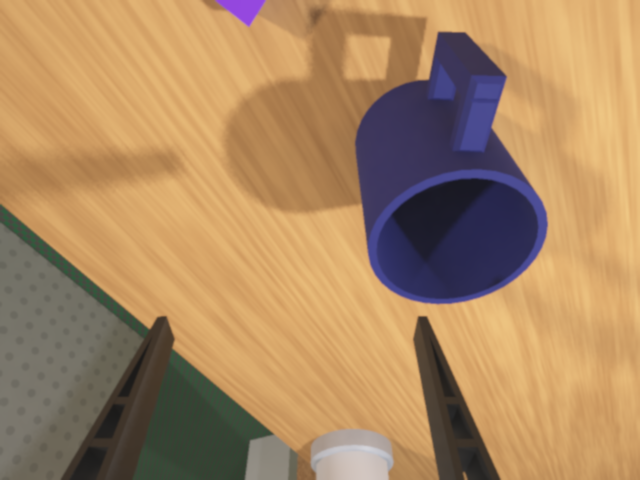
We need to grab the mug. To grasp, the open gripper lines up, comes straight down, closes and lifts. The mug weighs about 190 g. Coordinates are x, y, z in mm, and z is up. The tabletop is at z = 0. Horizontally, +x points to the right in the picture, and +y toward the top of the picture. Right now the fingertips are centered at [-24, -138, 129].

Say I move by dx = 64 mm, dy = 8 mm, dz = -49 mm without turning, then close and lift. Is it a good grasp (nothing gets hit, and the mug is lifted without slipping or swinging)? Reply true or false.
true

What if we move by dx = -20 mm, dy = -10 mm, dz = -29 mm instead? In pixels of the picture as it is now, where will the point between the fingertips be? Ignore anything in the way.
[248, 285]

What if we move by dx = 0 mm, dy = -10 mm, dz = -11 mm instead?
[295, 320]

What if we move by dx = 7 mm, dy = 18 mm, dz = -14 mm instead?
[314, 259]

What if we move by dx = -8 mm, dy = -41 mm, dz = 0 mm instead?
[276, 394]
